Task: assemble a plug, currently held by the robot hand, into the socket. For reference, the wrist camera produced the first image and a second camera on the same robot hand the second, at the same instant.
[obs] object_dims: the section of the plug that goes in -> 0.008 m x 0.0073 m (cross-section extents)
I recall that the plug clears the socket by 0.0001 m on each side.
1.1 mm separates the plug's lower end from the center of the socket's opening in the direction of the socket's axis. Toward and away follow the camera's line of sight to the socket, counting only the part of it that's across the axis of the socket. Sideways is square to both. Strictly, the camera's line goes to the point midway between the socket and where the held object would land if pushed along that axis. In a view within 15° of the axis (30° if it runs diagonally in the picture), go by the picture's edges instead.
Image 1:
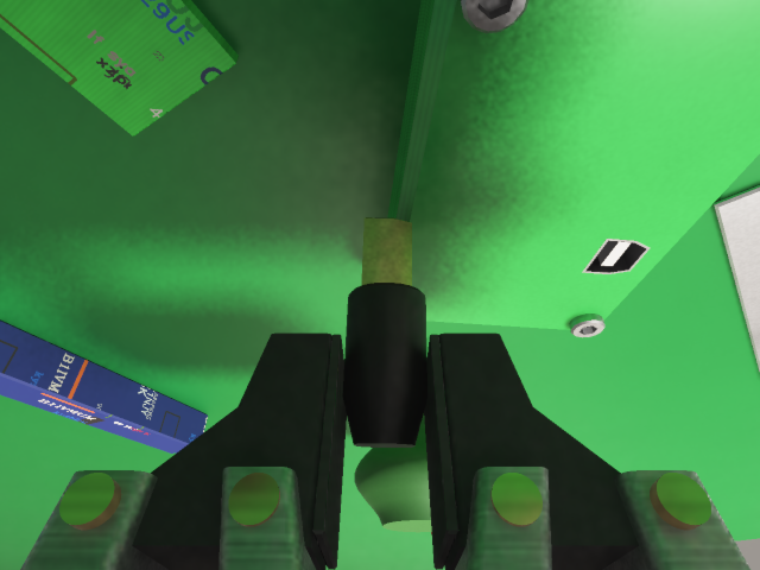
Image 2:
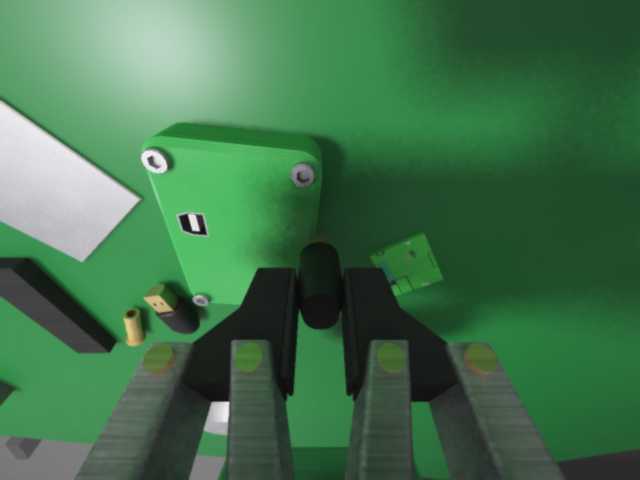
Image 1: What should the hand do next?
Tilt the plug's back end 5.3 deg right and 12.9 deg closer to the camera, pivoting on its tip. Twist it 6.2 deg clockwise, as seen from its back end. Shift the plug 35.1 mm right and 21.0 mm farther from the camera. Then guide it straight in.

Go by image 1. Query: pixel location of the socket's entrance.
(616, 257)

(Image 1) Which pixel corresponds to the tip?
(388, 230)

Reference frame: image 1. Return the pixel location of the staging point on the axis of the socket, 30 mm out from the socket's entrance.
(684, 427)

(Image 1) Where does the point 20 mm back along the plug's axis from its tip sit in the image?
(386, 352)

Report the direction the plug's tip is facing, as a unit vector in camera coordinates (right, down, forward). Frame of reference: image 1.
[0.02, -0.92, 0.39]

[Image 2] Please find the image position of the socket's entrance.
(192, 224)

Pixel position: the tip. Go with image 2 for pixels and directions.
(318, 244)

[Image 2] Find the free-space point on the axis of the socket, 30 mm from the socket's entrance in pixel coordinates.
(140, 302)

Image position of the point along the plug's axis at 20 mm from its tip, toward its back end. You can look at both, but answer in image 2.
(319, 279)

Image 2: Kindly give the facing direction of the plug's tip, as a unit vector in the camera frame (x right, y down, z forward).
[-0.02, -0.43, 0.90]

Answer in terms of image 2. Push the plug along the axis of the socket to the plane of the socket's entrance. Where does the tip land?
(318, 242)

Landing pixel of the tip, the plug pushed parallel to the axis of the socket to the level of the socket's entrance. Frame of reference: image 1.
(388, 225)

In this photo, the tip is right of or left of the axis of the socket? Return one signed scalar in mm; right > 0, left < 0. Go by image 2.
+40.2

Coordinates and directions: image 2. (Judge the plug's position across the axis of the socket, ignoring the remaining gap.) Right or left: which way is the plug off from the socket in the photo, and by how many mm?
Right, 40.2 mm
